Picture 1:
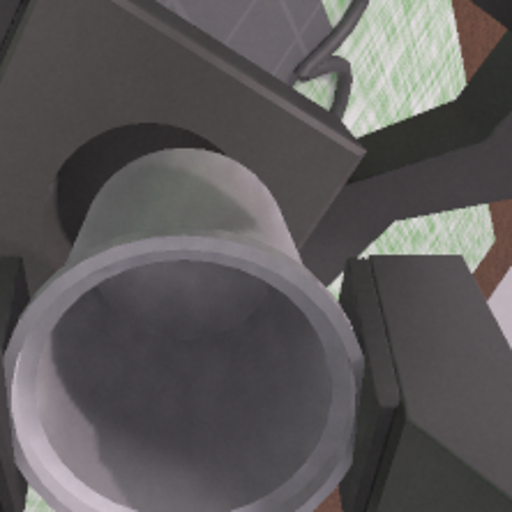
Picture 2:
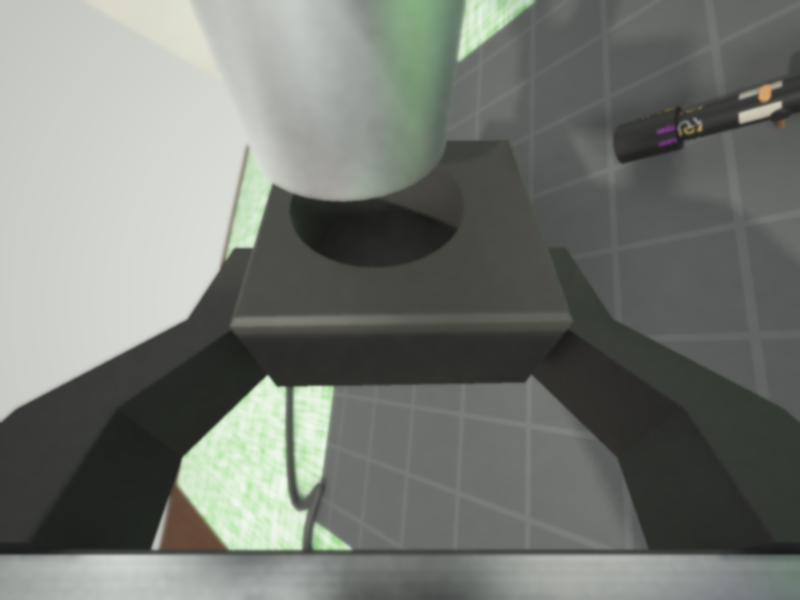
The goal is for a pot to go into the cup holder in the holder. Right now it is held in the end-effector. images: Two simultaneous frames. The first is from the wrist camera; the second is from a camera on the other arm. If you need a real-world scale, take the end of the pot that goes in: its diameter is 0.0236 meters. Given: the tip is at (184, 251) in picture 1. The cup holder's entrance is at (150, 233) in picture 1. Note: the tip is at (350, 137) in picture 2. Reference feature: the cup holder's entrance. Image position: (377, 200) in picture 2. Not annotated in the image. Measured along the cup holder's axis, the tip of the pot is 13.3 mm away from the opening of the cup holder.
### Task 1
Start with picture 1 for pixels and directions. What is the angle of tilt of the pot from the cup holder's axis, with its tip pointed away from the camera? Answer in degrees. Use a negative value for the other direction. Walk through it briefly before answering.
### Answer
Tip at (184, 251)
30 mm back along its center line: (183, 379)
If it were straight, that would be at (183, 379)
The difference has a component of 0.0 px away from the camera
At about 10.65 px/mm, that's 0.0 / 10.65 = 0.0 mm
Its back end leans asin(0.0 / 30) = 0° that way
Answer: 0

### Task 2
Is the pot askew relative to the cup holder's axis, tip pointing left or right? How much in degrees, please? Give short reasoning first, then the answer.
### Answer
Tip at (184, 251)
30 mm back along its center line: (183, 379)
If it were straight, that would be at (183, 379)
The difference has a component of 0.0 px left
At about 12.11 px/mm, that's 0.0 / 12.11 = 0.0 mm
Its back end leans asin(0.0 / 30) = 0° that way
Answer: 0°

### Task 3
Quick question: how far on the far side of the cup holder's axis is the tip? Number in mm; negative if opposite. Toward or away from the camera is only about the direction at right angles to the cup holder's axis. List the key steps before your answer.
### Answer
Picture 1: tip at (184, 251), cup holder at (150, 233)
Picture 2: tip at (350, 137), cup holder at (377, 200)
Let g be the gap along the axis, d the offset away from picture 1's camera, and s the offset to the right in picture 1
s ≈ 4.3 mm
In picture 1 it looks 1.6 mm out along the axis: 0.33 g + 0.94 d - 0.06 s = 1.6
In picture 2 it looks 7.7 mm out along the axis: 0.77 g + 0.59 d - 0.25 s = 7.7
Solving: g = 13.5 mm, d = -2.8 mm
Answer: -2.8
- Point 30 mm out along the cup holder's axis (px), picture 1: (138, 334)
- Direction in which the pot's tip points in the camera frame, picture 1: [0.00, -0.48, 0.88]
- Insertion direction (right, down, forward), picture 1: [0.00, -0.48, 0.88]
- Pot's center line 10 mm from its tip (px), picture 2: (338, 43)
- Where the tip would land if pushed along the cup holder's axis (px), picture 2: (360, 219)
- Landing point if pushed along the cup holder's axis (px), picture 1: (184, 215)

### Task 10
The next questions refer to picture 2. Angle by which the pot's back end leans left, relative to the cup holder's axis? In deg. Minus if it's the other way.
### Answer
0
